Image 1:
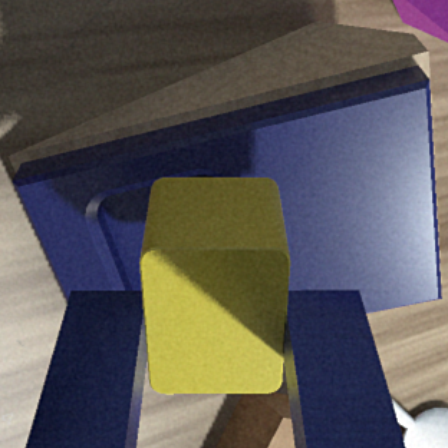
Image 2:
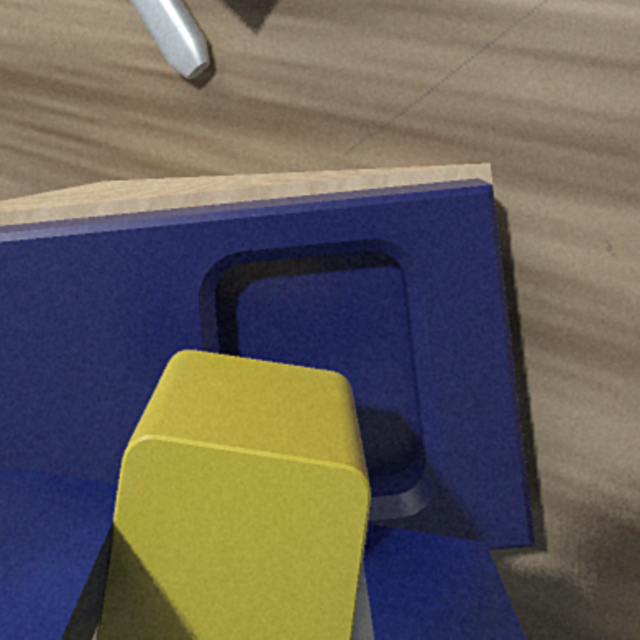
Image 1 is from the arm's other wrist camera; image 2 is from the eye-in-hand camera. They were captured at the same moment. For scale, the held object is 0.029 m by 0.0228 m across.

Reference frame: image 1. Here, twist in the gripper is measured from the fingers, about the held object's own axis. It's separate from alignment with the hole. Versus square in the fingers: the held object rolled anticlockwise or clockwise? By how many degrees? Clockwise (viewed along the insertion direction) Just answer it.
0°
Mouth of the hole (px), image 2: [319, 382]
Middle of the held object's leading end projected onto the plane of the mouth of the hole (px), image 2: [251, 441]
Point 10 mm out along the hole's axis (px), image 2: [321, 411]
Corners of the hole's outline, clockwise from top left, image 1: [88, 204], [219, 173], [255, 310], [139, 334]
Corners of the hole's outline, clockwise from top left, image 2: [209, 269], [404, 250], [432, 499], [233, 517]
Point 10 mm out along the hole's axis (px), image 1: [174, 286]
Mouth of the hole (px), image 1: [176, 260]
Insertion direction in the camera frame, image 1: [-0.01, -0.63, 0.78]
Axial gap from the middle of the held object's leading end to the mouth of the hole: 11.2 mm
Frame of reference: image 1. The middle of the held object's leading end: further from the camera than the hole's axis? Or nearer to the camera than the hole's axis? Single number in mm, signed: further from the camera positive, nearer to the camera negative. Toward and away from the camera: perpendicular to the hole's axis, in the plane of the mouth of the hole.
-9.5
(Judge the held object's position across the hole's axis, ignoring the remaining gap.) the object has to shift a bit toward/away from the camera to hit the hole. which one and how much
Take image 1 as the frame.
away, 9.5 mm
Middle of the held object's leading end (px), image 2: [245, 481]
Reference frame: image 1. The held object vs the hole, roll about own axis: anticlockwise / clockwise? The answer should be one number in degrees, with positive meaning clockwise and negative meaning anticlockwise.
14
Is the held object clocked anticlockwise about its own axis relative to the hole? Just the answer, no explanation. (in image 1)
No
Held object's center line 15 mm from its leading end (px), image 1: [215, 292]
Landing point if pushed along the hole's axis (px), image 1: [215, 221]
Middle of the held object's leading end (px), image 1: [215, 248]
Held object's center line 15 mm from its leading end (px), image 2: [235, 550]
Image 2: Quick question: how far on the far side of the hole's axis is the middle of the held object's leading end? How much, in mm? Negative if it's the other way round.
8.2
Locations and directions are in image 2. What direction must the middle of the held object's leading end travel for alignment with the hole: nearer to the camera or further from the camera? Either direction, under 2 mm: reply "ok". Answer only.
Nearer
